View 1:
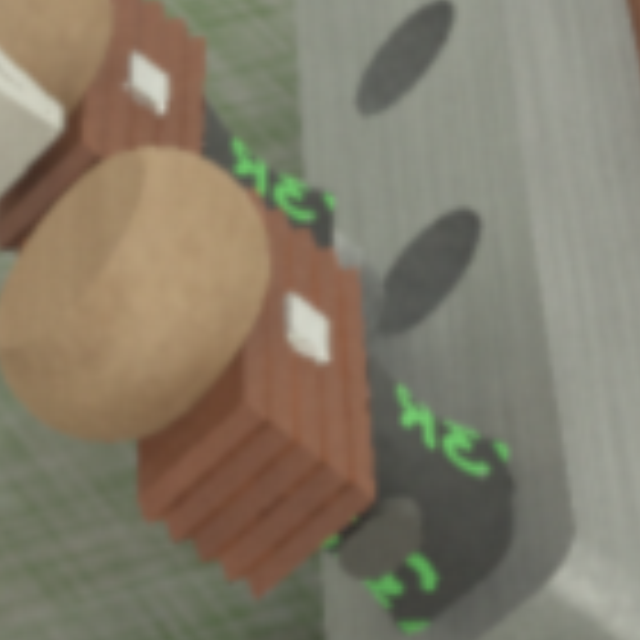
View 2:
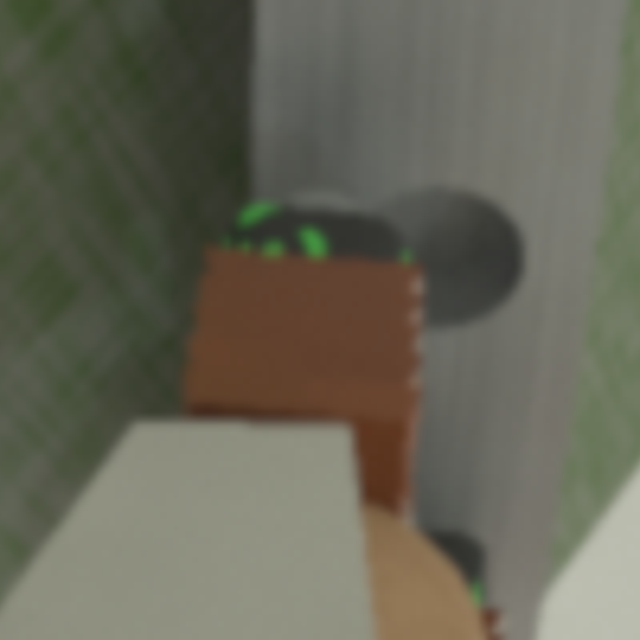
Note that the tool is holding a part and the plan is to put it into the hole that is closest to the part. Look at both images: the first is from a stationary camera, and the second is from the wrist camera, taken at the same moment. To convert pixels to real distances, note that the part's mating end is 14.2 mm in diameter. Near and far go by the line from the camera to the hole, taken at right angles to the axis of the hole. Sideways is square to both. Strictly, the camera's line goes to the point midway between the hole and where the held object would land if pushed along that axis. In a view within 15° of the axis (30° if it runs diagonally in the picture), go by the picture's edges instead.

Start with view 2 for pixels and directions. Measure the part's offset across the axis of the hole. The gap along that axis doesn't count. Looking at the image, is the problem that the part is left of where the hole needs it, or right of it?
It's left of it.
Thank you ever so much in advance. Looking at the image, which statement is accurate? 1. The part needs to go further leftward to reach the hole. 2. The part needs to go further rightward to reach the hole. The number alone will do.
2
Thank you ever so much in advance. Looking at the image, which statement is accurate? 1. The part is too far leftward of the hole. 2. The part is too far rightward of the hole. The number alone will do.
1
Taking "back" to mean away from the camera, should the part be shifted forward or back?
back
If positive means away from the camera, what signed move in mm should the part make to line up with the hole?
+2 mm
